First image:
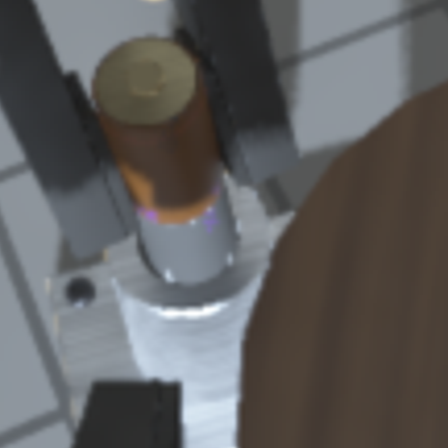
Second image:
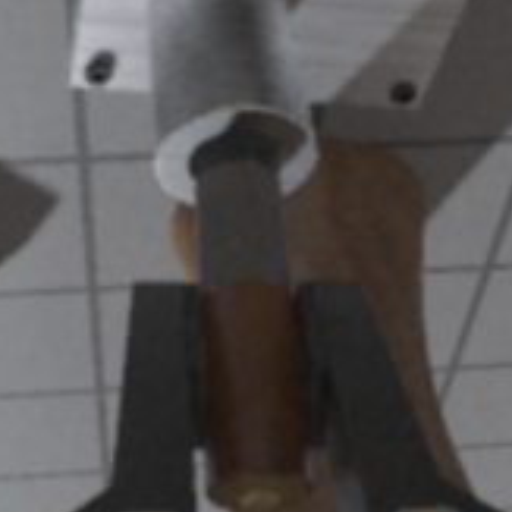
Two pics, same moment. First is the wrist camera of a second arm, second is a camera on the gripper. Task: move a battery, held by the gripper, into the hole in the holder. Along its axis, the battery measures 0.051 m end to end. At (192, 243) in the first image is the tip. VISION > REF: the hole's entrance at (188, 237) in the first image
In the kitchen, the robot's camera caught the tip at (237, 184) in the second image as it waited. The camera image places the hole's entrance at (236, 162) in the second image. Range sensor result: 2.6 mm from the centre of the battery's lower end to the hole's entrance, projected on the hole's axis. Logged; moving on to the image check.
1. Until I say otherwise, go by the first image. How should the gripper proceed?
Swing the battery's back end 2° to the right and 3° away from the viewer, pivoting on its tip. Shift the battery 3 mm away from the viewer. Then push it straight in.
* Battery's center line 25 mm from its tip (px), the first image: (171, 170)
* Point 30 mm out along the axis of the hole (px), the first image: (169, 139)
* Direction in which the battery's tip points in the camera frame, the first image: [0.03, 0.54, 0.84]
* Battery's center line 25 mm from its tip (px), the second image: (247, 322)
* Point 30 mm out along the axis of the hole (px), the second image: (258, 324)
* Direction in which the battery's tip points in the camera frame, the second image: [-0.03, -0.71, 0.71]
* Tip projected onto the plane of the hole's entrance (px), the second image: (235, 172)
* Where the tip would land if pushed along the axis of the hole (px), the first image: (194, 250)

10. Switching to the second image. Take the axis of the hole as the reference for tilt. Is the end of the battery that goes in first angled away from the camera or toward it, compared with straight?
toward

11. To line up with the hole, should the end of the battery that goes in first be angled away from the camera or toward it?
away

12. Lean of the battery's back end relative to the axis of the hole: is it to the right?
No

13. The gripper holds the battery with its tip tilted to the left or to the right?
The tip is tilted to the right.
